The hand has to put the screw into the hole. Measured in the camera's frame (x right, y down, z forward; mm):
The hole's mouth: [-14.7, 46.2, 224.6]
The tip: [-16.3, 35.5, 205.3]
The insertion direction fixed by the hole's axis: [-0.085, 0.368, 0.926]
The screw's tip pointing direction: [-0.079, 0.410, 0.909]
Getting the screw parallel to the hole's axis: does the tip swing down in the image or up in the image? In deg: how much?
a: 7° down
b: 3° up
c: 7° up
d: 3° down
b
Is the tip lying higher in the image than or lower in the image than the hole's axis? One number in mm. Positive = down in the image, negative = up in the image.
-3
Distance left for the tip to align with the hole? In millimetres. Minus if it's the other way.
-3
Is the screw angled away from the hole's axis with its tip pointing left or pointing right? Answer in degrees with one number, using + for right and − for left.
0
